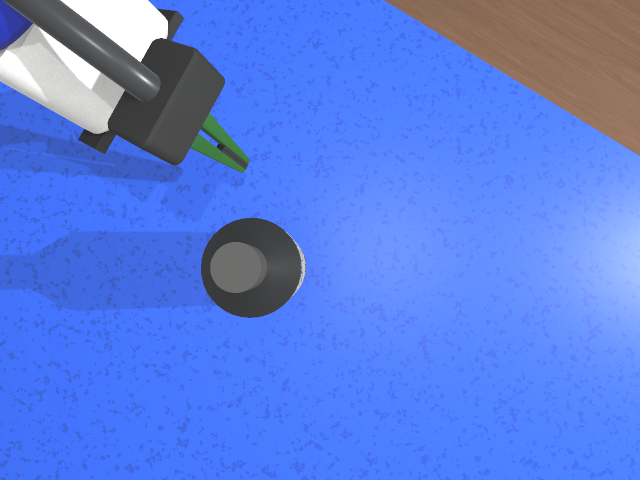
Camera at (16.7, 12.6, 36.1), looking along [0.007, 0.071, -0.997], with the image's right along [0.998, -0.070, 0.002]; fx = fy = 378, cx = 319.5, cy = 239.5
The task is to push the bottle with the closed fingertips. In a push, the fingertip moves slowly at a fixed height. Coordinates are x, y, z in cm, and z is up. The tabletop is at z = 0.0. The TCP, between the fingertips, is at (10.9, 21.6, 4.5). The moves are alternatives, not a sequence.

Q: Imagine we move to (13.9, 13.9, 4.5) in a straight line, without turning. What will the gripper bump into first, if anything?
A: The bottle

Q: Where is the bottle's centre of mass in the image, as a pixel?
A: (261, 267)

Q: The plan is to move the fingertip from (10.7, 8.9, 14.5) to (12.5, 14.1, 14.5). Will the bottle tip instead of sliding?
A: Yes

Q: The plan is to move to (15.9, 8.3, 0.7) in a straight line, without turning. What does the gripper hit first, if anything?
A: The bottle
